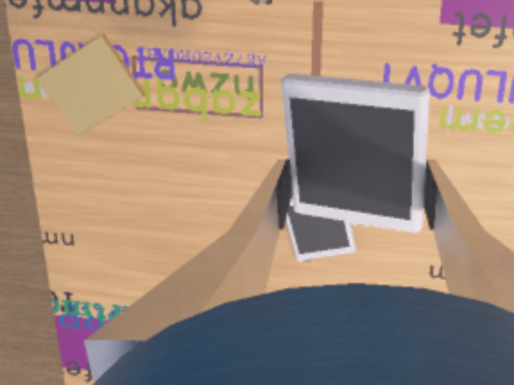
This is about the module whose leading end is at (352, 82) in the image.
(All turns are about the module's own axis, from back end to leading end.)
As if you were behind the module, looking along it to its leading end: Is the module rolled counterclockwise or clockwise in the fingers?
counterclockwise
